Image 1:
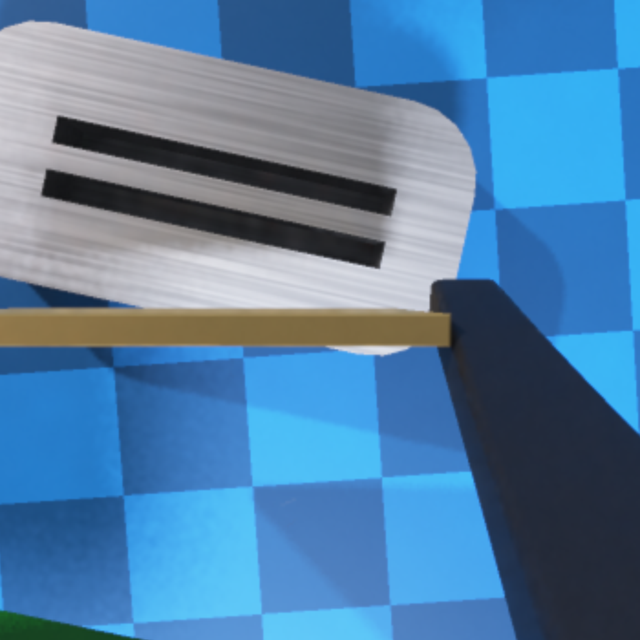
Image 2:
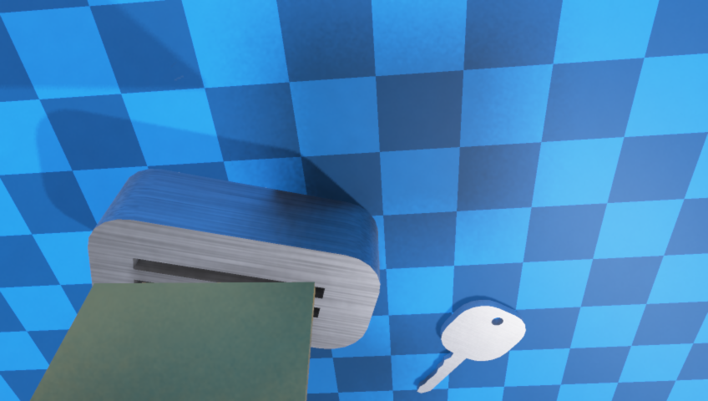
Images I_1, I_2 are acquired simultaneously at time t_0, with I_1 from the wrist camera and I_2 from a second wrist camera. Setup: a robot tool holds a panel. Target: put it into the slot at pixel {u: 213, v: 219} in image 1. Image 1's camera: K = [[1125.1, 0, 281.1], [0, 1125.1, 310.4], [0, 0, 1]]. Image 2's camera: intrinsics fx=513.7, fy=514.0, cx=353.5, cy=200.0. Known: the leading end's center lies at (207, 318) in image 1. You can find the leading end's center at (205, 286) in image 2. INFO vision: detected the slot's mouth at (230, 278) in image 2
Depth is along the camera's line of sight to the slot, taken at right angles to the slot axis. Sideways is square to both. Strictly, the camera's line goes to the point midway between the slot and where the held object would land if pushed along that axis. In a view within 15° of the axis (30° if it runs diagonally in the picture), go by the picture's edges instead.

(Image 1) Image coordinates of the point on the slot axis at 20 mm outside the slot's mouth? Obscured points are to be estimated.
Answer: (203, 212)
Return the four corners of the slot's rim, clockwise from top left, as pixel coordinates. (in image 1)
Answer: (46, 168), (385, 241), (379, 269), (40, 196)
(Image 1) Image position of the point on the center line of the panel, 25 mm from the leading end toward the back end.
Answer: (188, 322)
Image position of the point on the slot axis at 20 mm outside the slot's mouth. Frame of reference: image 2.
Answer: (212, 340)
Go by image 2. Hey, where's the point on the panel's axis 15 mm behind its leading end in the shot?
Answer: (188, 342)
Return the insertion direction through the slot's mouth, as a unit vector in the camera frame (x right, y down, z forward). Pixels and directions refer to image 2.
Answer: [0.01, -0.58, 0.82]
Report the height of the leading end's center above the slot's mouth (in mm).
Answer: 16.1
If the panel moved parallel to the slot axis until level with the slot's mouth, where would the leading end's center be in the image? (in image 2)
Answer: (221, 239)
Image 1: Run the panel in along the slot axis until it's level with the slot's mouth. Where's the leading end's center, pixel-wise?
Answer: (214, 312)
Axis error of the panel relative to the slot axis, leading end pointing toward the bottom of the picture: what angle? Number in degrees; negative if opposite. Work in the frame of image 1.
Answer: 2
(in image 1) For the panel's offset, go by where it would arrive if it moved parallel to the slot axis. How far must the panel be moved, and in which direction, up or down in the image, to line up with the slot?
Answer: 13.4 mm up
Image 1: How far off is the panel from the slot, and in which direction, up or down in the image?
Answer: 13.4 mm down
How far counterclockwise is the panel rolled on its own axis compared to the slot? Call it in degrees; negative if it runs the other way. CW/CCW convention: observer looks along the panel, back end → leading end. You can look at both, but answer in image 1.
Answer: 12
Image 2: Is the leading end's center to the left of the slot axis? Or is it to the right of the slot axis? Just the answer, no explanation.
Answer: left
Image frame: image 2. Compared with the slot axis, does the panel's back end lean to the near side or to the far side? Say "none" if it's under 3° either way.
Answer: none
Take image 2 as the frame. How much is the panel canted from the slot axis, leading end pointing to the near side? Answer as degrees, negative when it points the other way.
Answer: 1
